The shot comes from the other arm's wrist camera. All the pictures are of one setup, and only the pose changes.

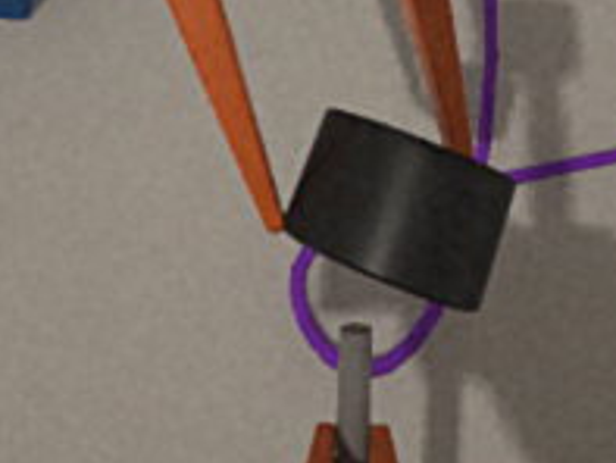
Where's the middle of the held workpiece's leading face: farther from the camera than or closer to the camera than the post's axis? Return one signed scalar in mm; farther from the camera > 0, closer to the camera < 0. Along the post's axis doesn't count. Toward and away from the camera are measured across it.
-2.2
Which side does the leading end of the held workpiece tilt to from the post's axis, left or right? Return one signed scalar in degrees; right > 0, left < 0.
-19
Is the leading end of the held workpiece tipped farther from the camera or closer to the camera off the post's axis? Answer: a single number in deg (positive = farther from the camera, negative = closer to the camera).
-11
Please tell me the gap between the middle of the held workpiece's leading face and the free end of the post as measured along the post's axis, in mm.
9.9 mm

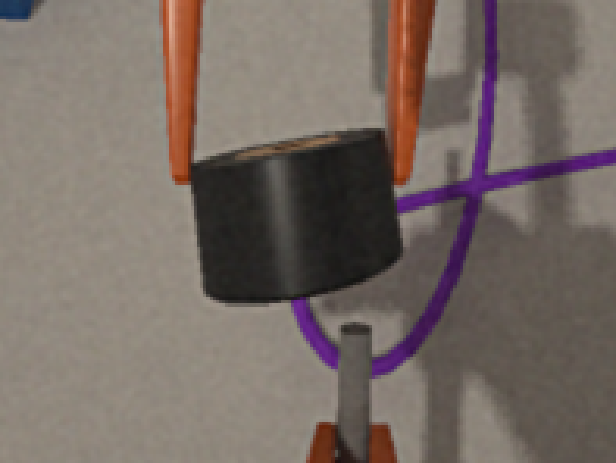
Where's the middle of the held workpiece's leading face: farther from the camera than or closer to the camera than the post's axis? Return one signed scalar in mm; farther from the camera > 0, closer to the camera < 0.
+4.3
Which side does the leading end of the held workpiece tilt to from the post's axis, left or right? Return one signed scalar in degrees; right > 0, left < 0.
+11
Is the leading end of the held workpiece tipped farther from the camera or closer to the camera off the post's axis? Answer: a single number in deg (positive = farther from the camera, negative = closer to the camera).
-3
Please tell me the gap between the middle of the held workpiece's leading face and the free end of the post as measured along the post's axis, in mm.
7.4 mm

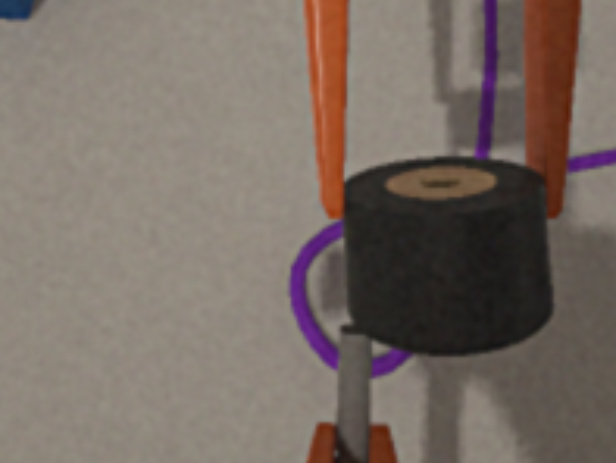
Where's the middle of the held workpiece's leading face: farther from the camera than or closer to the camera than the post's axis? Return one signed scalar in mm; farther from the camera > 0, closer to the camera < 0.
+4.6
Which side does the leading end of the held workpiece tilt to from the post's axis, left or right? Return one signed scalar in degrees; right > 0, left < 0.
+5
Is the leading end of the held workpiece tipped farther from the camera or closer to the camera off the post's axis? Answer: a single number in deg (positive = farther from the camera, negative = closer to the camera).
+5
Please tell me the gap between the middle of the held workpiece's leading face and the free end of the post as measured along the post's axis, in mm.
2.7 mm

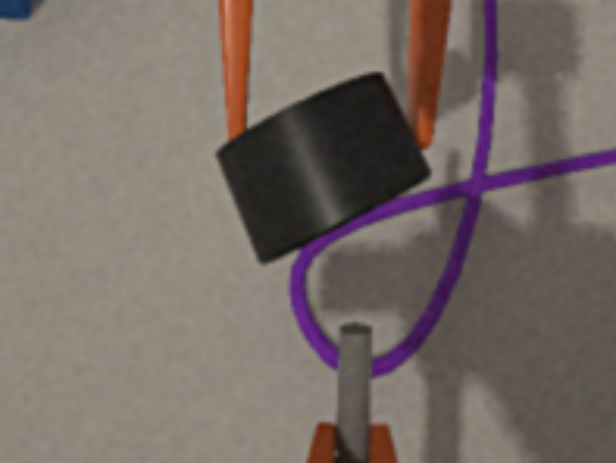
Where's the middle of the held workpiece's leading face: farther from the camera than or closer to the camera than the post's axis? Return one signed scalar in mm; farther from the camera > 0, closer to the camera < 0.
+9.8
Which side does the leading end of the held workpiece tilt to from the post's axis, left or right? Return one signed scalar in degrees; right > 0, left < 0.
+28
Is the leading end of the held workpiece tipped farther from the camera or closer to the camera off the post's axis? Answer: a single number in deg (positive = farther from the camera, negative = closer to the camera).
-11
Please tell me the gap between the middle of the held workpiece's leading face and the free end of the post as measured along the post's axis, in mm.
14.5 mm

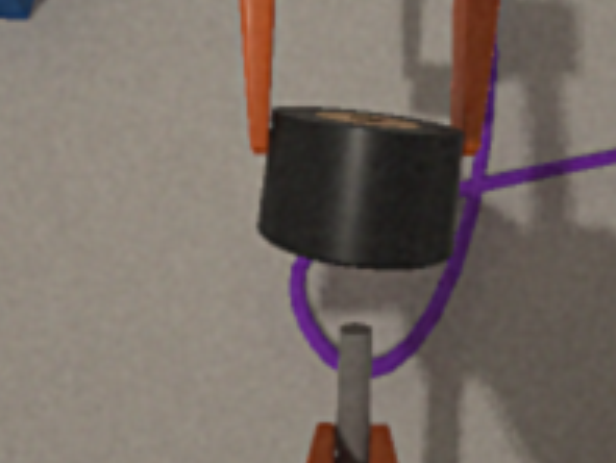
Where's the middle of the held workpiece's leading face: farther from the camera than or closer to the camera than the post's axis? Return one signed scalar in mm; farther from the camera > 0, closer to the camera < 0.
+6.6
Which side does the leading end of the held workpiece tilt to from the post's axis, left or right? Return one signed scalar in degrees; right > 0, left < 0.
-5
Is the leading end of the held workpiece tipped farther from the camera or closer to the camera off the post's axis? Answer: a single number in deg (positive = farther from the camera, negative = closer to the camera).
-1
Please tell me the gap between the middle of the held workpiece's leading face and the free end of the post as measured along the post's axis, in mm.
12.0 mm

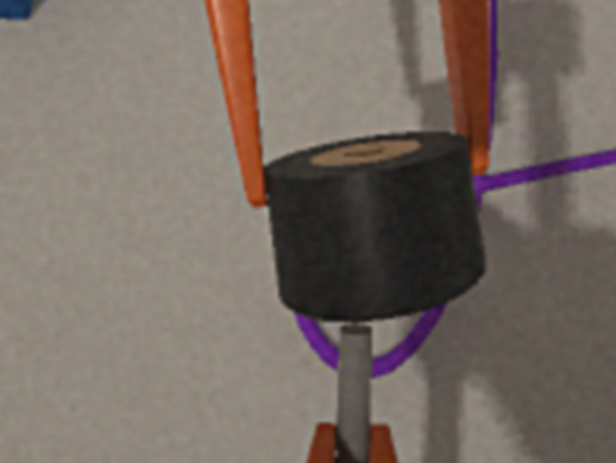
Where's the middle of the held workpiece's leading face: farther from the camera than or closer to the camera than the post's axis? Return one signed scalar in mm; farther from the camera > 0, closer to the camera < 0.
-0.1
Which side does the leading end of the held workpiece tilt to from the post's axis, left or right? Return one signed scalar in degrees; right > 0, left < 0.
+10
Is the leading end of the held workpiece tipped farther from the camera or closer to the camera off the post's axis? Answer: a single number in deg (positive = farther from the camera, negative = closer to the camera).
+2
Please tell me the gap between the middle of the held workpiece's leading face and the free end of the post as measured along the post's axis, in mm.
7.6 mm

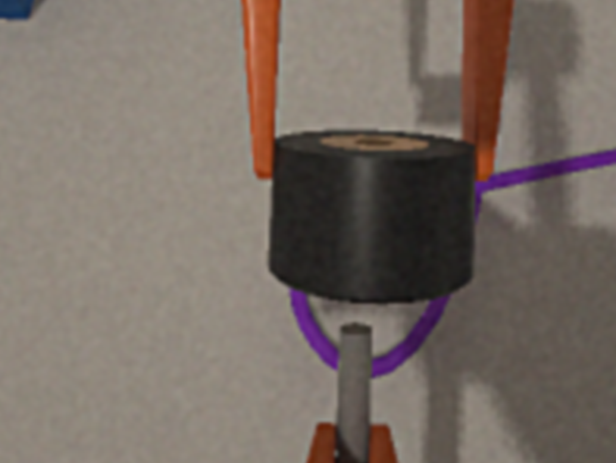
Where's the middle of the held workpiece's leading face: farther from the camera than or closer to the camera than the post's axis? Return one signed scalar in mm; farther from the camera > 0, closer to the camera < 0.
+1.6
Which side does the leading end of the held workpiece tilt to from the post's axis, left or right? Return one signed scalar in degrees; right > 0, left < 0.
0
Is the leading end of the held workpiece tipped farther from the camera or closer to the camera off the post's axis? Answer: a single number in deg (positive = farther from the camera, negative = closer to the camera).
0
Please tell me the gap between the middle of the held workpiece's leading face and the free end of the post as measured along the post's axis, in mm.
8.7 mm

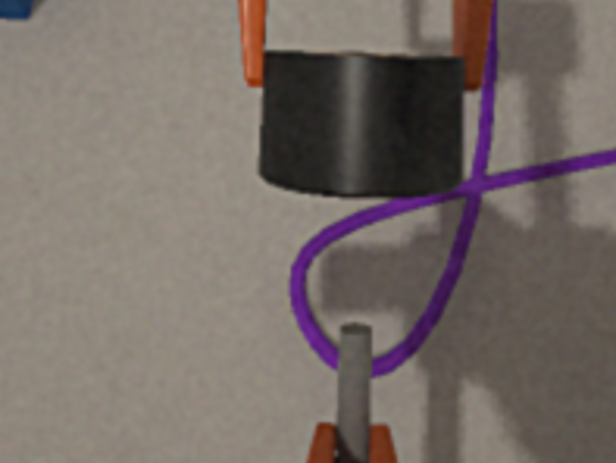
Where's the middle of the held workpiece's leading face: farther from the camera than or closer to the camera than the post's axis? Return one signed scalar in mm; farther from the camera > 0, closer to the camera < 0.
0.0
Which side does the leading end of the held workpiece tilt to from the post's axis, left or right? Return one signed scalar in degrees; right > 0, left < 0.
0
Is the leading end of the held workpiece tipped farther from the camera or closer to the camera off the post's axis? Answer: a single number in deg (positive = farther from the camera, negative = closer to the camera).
0
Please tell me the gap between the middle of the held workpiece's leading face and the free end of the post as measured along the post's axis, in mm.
23.5 mm
